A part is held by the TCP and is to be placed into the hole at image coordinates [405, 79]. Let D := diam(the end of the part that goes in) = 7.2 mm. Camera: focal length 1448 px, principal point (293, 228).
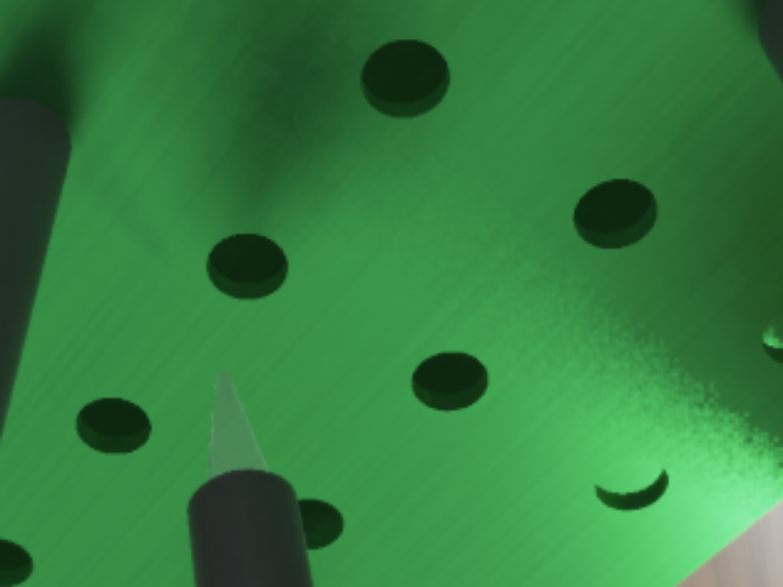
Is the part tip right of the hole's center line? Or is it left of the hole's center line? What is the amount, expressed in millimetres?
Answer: Left, 19.8 mm

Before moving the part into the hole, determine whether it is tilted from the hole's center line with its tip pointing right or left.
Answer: Left

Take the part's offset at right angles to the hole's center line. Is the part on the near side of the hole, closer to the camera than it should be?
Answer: No

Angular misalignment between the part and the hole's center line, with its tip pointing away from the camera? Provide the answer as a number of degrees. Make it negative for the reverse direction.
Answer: -5.0

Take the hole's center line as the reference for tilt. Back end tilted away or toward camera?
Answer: away
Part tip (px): (223, 375)
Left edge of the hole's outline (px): (360, 80)
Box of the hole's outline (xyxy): [360, 39, 449, 118]
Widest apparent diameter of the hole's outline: 89 px
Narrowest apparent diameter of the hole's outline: 78 px
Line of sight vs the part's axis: 44.8°
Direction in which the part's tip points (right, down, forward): [-0.14, -0.62, 0.77]
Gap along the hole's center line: 9.2 mm
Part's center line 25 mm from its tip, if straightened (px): (212, 544)
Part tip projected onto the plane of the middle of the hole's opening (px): (226, 323)
